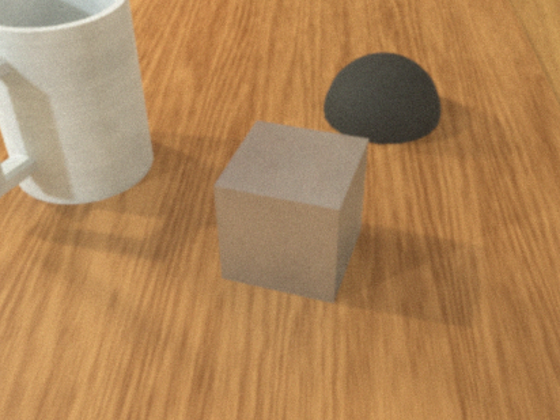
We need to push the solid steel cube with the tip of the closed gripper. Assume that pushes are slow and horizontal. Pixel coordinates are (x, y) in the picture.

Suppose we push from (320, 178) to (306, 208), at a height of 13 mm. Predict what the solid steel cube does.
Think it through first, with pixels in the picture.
In the picture, it goes mostly down.
The center of mass is at (294, 209). Projected to the push's height, it's at (294, 231).
The push's line passes through the center of mass.
Pushing down, through the center of mass, slides it with almost no turn.
Answer: It slides along with almost no turn.
